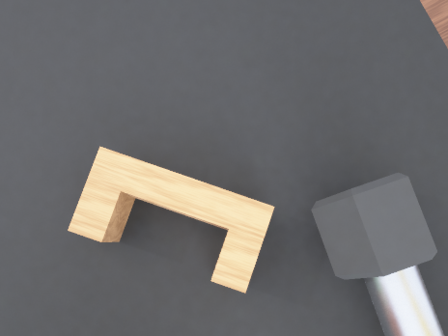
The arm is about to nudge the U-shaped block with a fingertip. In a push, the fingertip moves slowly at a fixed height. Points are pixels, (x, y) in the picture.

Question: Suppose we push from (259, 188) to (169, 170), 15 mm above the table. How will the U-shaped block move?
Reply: It slides along with almost no turn.
